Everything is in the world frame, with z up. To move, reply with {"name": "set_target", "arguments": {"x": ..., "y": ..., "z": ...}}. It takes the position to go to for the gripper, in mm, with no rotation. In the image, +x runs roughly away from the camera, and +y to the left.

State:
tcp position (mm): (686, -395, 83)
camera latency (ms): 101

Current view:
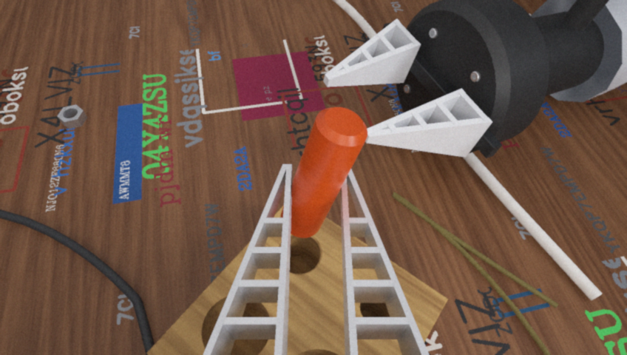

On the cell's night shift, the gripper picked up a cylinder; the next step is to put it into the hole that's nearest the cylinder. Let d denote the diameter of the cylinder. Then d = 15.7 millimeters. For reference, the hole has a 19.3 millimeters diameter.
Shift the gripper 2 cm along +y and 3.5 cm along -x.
{"name": "set_target", "arguments": {"x": 651, "y": -375, "z": 83}}
